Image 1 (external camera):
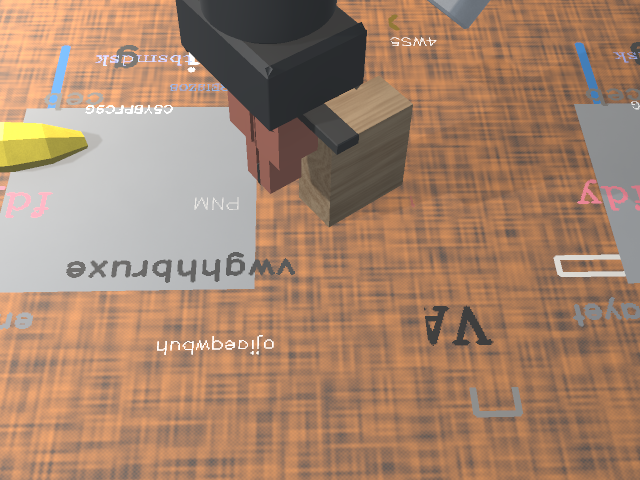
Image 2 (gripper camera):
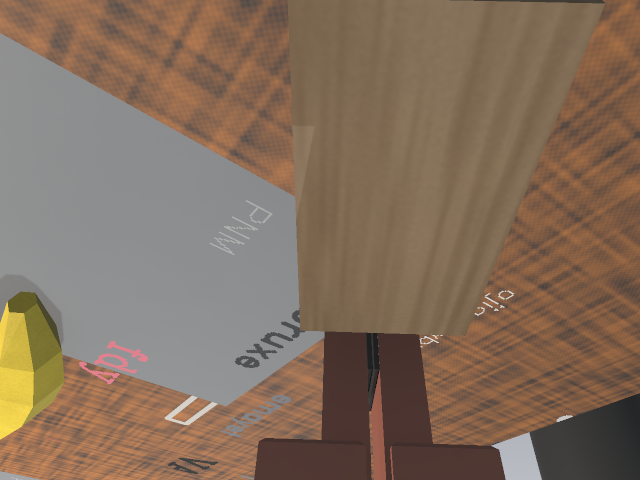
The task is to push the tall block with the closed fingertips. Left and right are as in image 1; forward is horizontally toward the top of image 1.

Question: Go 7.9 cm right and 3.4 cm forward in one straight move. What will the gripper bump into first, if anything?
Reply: The tall block
